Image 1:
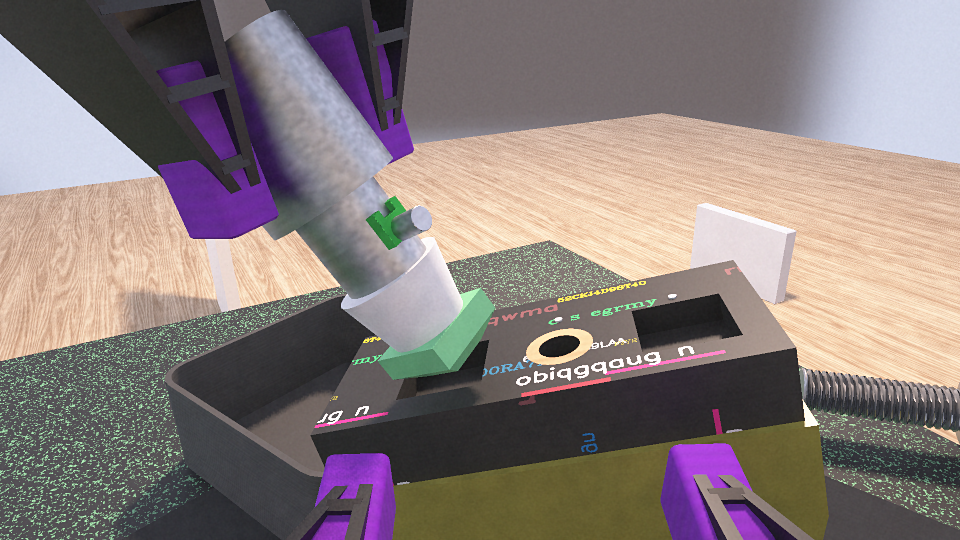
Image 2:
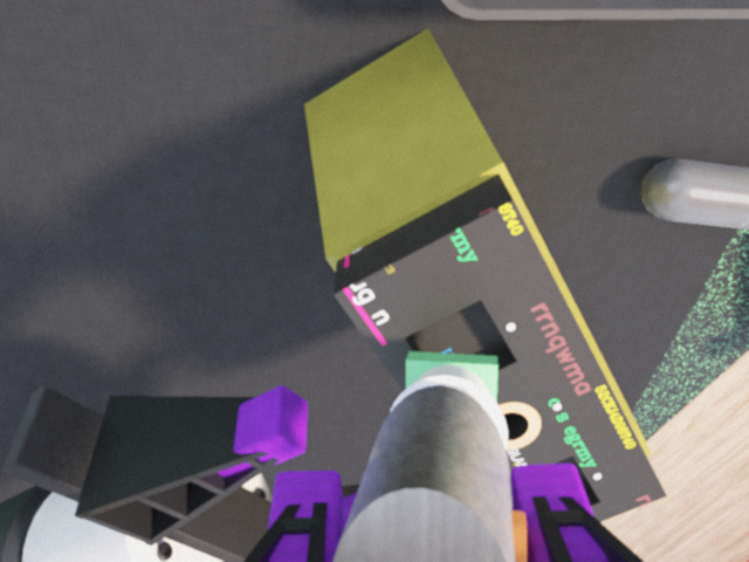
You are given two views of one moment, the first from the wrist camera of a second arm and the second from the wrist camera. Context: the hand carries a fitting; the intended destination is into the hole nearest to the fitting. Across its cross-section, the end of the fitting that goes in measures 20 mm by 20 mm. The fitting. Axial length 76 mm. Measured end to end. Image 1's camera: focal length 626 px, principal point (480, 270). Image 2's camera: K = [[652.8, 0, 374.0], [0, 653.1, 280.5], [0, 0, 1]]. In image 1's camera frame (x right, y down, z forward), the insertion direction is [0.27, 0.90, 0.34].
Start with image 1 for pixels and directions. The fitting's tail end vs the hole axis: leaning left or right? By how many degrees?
Left, 18°
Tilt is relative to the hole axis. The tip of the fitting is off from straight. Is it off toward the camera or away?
toward
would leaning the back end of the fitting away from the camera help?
no
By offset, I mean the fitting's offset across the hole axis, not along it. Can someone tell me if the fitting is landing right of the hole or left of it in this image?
It's landing right of it.
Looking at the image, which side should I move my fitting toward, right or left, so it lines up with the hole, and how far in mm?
Left, 3.0 mm
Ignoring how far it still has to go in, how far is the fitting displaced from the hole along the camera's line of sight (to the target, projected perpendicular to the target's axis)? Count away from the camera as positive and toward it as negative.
-6.9 mm
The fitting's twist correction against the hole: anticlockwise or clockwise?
The twist correction is anticlockwise.
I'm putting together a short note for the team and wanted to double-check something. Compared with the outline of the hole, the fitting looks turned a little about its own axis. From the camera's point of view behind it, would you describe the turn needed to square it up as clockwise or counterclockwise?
Counterclockwise
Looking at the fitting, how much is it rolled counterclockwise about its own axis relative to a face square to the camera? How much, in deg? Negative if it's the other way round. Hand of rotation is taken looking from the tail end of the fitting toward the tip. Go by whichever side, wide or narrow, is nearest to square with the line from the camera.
35
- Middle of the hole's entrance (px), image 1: (444, 368)
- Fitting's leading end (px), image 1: (454, 357)
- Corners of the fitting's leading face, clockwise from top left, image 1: (451, 345), (481, 339), (457, 370), (428, 376)
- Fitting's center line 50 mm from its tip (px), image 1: (313, 177)
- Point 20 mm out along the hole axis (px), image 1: (419, 294)
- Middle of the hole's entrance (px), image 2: (461, 349)
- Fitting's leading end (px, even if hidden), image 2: (452, 387)
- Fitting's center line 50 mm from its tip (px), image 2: (436, 505)
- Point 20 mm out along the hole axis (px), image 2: (473, 403)
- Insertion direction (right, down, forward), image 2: [-0.01, -0.48, 0.88]
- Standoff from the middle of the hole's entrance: 5.3 mm
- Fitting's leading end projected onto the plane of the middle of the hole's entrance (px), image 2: (450, 374)
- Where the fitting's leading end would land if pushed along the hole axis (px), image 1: (461, 377)
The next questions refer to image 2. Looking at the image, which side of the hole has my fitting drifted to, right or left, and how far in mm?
Left, 3.9 mm
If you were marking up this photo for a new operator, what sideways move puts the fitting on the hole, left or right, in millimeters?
Right, 3.9 mm
